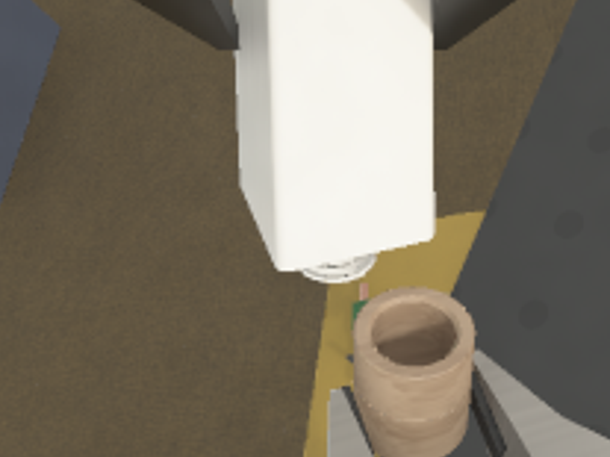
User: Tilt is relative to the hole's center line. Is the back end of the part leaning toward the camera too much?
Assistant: No
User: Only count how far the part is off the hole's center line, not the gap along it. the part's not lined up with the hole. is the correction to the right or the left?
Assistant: to the right
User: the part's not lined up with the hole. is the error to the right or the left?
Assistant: to the left
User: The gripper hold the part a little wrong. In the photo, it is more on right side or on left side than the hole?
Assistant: Left side
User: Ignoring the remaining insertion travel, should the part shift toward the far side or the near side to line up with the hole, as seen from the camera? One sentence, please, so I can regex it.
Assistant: It should shift toward the near side.
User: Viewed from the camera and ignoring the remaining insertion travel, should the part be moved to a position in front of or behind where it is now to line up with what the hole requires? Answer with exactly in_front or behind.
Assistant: in_front
